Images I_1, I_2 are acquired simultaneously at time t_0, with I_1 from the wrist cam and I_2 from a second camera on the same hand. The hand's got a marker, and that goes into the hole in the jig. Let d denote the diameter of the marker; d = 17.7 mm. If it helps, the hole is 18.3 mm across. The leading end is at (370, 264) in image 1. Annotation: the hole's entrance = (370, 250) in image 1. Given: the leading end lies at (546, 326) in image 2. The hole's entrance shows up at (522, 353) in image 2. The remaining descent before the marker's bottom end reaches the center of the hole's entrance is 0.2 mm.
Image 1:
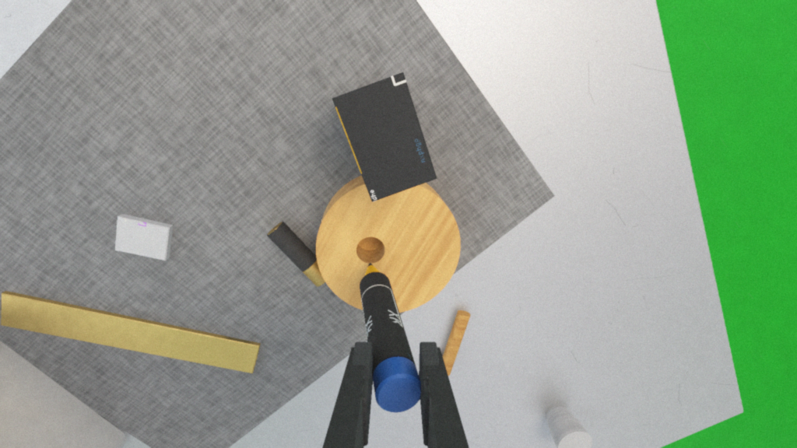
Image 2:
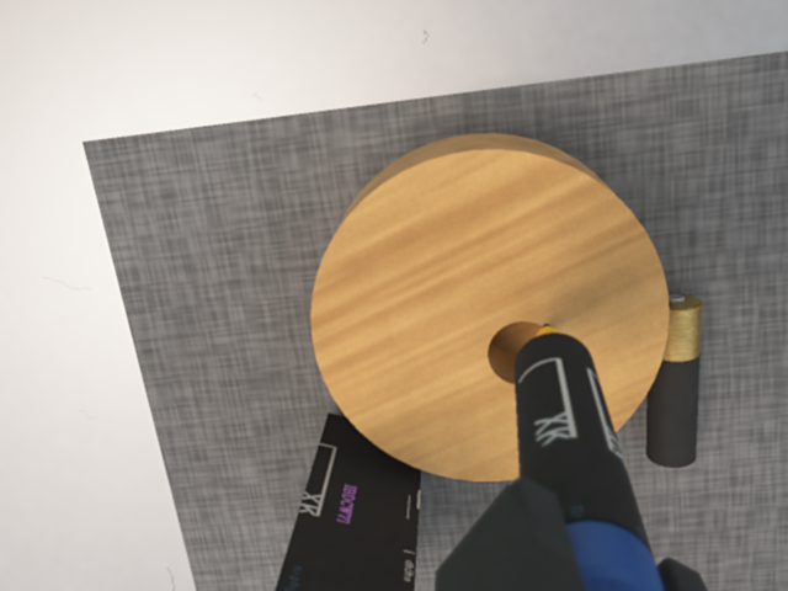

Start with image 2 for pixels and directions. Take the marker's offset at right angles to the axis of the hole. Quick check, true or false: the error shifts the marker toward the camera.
True
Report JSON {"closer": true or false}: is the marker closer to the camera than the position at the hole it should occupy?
{"closer": true}
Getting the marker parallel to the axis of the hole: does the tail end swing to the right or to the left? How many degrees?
2.7° right
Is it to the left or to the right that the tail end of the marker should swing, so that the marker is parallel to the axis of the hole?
right
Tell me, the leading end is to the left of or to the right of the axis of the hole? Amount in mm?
7.7 mm right
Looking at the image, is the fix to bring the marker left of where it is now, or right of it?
The fix is to bring it left.
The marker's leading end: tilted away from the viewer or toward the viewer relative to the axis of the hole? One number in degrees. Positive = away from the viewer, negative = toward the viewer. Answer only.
3.1
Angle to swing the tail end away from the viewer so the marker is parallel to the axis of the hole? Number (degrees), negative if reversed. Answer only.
3.1
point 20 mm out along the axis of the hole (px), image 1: (371, 263)
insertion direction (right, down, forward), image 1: [-0.09, -0.32, 0.94]
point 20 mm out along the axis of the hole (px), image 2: (530, 387)
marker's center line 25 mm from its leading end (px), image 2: (552, 362)
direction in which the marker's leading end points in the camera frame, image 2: [0.13, -0.29, 0.95]
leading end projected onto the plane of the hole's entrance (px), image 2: (546, 326)
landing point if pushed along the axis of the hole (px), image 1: (370, 264)
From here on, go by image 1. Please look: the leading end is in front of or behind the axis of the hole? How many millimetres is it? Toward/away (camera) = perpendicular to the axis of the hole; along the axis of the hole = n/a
9.6 mm behind
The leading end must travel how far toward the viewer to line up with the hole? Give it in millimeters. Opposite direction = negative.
9.6
